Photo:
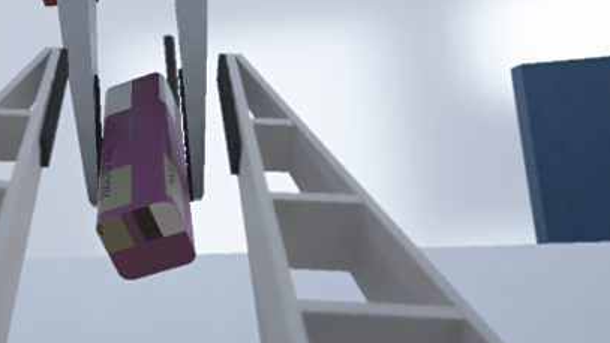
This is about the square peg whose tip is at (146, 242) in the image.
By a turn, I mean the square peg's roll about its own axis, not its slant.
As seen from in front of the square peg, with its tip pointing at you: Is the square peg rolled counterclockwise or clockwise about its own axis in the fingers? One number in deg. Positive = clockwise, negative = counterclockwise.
-16
